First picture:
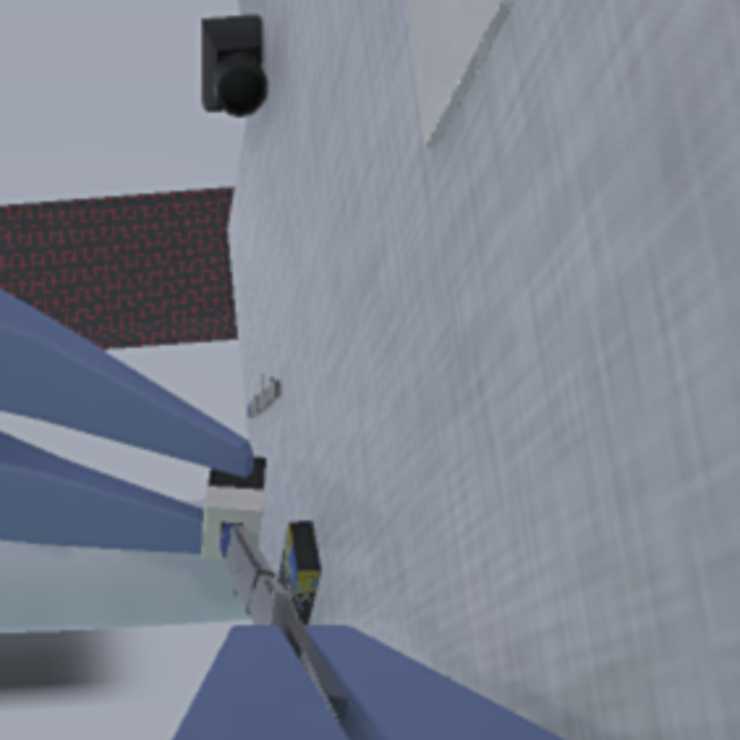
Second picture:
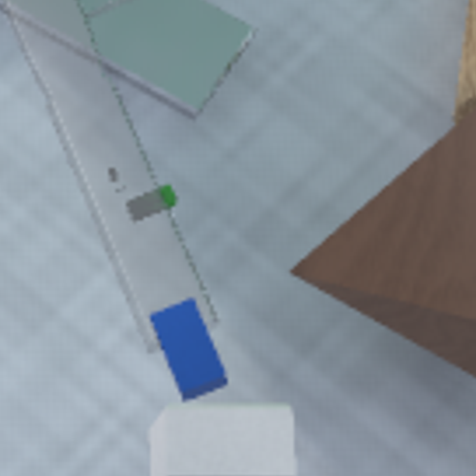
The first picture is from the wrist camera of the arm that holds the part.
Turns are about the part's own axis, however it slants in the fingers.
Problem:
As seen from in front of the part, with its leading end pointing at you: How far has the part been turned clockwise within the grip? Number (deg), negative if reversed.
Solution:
-13
